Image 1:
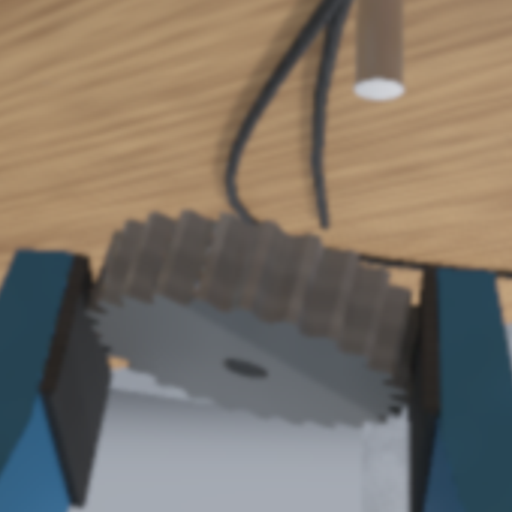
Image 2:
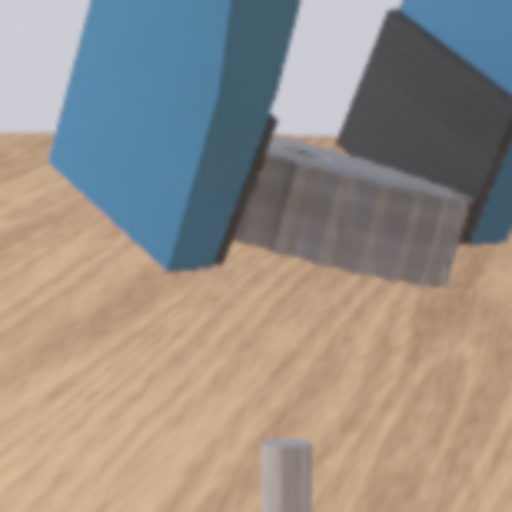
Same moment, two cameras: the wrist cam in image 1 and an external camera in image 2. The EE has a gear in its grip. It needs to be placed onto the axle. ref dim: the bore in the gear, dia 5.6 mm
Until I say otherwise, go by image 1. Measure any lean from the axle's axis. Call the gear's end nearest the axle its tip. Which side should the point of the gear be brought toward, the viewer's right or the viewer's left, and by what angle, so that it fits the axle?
The viewer's left, 12°
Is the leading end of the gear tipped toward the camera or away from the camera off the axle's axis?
Away
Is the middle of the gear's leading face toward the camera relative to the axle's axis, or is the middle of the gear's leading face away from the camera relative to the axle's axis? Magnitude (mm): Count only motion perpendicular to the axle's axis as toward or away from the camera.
13 mm away
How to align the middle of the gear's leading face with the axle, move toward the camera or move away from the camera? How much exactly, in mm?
13 mm toward
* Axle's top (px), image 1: [378, 89]
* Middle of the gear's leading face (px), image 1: [267, 289]
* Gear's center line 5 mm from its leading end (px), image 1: [256, 328]
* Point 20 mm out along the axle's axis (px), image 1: [376, 267]
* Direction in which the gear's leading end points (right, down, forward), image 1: [0.23, -0.87, 0.44]
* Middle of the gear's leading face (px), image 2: [283, 238]
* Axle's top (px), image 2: [286, 442]
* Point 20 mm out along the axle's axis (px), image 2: [286, 256]
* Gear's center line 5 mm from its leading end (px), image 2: [295, 195]
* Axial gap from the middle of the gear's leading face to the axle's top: 20 mm
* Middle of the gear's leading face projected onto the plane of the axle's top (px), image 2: [283, 413]
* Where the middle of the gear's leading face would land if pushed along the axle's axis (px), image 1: [274, 128]
